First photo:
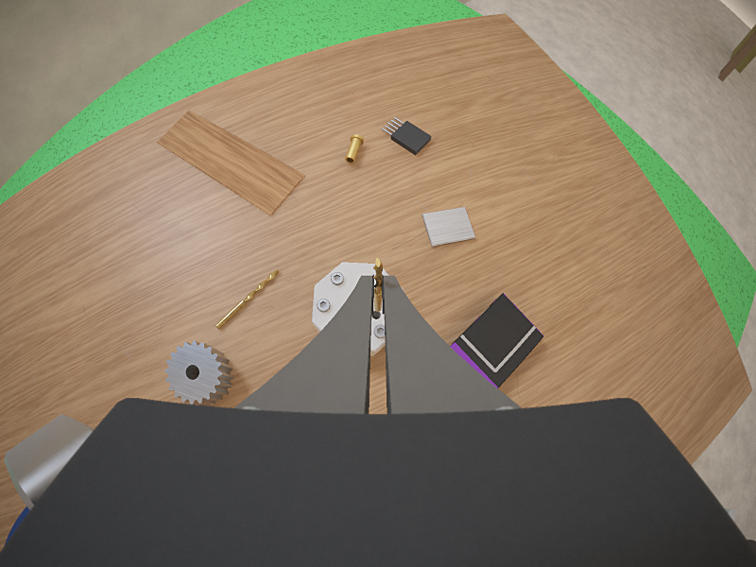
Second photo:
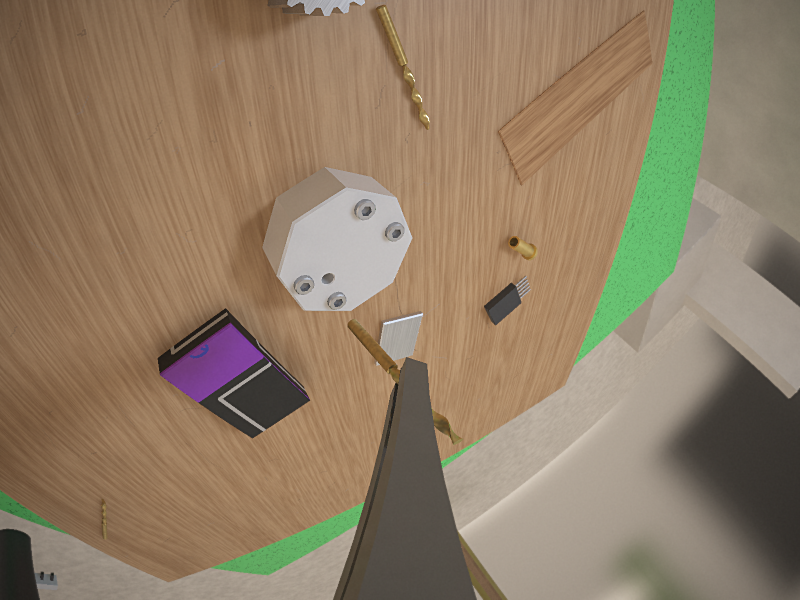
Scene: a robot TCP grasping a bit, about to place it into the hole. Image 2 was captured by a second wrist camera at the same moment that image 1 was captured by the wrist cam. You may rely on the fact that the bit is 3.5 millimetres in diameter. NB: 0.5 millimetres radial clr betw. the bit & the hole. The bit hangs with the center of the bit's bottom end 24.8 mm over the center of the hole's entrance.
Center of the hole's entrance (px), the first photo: (376, 314)
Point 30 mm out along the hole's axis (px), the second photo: (366, 335)
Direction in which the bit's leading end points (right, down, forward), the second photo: [-0.57, -0.53, 0.63]

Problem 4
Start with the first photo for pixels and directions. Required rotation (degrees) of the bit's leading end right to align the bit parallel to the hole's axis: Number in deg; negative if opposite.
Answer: -3.4
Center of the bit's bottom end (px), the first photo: (377, 308)
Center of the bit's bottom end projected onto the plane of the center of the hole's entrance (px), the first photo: (375, 320)
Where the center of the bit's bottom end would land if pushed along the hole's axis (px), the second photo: (321, 277)
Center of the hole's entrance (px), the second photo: (328, 279)
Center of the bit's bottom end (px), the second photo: (351, 323)
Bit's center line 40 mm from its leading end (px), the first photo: (377, 273)
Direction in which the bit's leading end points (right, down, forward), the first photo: [0.00, 0.37, 0.93]

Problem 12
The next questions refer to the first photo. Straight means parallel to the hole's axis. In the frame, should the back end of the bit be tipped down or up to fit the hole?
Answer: down

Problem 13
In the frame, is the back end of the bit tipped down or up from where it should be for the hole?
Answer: up
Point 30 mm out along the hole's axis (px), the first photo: (380, 299)

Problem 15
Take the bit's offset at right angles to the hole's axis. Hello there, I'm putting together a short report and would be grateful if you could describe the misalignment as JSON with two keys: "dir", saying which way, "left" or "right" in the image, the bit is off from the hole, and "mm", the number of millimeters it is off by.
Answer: {"dir": "left", "mm": 1}

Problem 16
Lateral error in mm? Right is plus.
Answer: -1 mm
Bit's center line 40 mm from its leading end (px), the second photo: (434, 416)

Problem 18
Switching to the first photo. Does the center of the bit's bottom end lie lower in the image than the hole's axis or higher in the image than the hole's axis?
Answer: Lower

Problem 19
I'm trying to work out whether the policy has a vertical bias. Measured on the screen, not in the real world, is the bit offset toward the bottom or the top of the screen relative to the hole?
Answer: Bottom

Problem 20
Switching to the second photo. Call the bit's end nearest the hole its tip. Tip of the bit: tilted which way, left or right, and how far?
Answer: 5.3° to the left

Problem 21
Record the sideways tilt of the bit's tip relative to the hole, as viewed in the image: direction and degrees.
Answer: Left, 5.3°
